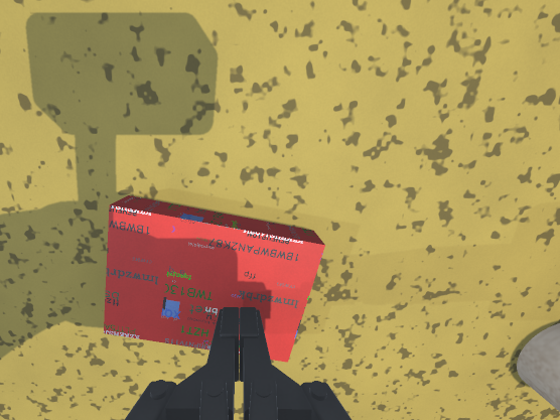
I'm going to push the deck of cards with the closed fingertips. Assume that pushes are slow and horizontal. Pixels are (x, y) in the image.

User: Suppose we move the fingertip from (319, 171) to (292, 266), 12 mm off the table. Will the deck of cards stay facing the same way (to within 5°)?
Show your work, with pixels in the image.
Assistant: In the image, it goes mostly down.
The center of mass is at (210, 281). Projected to the push's height, it's at (209, 285).
The push's line passes right of the center of mass.
Pushing down, right of the center of mass, turns it clockwise.
Answer: No.
